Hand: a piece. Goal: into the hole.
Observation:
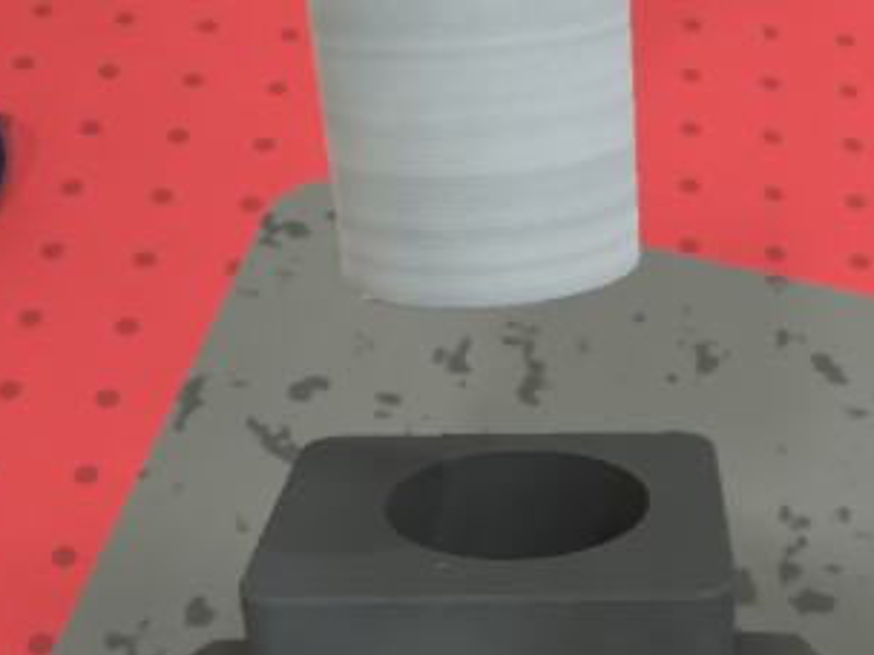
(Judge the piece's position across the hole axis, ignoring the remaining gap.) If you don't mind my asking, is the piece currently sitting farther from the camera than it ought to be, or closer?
closer

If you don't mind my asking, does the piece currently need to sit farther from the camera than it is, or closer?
farther

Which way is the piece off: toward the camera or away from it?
Toward the camera, 4.1 mm.

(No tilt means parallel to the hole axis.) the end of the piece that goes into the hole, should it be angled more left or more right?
left

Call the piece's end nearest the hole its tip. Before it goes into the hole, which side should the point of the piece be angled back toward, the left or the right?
It should be angled back toward the left.

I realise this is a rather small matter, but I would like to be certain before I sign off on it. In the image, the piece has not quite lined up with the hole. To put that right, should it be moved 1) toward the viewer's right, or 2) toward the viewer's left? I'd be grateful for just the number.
1

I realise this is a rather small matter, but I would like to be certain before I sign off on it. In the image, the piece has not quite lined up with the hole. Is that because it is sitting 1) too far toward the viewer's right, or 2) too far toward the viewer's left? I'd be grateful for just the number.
2

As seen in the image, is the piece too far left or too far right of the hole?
Too far left
